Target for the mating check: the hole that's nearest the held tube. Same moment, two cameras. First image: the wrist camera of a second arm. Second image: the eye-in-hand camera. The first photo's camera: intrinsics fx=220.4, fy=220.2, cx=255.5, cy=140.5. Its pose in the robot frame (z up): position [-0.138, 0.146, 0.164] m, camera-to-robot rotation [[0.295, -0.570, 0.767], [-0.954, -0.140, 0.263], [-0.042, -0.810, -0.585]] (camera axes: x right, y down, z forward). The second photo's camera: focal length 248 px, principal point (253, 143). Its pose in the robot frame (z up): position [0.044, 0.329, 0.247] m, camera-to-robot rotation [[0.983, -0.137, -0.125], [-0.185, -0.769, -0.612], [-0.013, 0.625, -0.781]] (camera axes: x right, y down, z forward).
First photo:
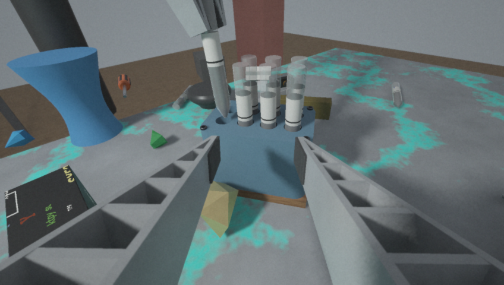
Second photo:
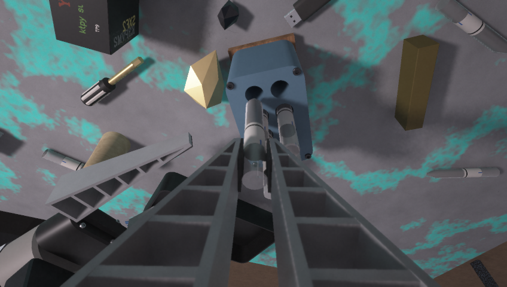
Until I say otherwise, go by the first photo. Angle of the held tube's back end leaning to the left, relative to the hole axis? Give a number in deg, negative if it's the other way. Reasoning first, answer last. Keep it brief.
Leading end at (225, 117)
50 mm back along its center line: (215, 62)
If it were straight, that would be at (218, 62)
The difference has a component of 2.8 px to the left
At about 1.26 px/mm, that's 2.8 / 1.26 = 2.2 mm
Its back end leans asin(2.2 / 50) = 3° that way, so its leading end points to the right
So: 3

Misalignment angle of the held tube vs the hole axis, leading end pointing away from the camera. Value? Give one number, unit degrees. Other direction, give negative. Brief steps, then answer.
If it were straight, the held tube would be seen about 61° from end-on
It's seen about 64° from end-on
Its back end leans 64 - 61 = 3° further from the camera, so its leading end points nearer to the camera
So: -3

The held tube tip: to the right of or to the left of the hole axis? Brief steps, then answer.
Leading end at (225, 117), hole at (223, 120)
Gap along the axis ≈ 3.8 mm
Pushed straight in, it lands at (226, 120)
Its miss has a component of 2.5 px to the right
Scale that way ≈ 1.07 px/mm
Offset = 2.5 / 1.07 = 2.3 mm
So: Right

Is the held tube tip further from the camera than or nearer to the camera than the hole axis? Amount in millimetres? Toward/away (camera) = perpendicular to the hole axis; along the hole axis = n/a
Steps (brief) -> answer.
The first photo: leading end at (225, 117), hole at (223, 120)
The second photo: leading end at (254, 100), hole at (254, 94)
Let g be the gap along the axis, d the offset away from the first photo's camera, and s the offset to the right in the first photo
s ≈ 2.3 mm
In the first photo it looks 2.3 mm out along the axis: 0.87 g + 0.49 d = 2.3
In the second photo it looks 4.5 mm out along the axis: 0.46 g - 0.56 d + 0.69 s = 4.5
Solving: g = 3.8 mm, d = -2.1 mm
So: 2.1 mm nearer

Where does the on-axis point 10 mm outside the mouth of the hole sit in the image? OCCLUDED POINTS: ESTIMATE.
(222, 110)

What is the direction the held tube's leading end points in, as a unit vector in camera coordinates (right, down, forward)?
[0.10, 0.83, 0.55]

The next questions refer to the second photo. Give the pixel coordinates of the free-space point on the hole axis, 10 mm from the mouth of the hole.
(254, 100)

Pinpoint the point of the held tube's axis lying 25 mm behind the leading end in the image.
(254, 114)

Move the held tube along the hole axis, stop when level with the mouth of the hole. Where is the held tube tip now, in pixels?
(254, 97)

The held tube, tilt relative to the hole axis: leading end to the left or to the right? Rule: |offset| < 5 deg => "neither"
neither
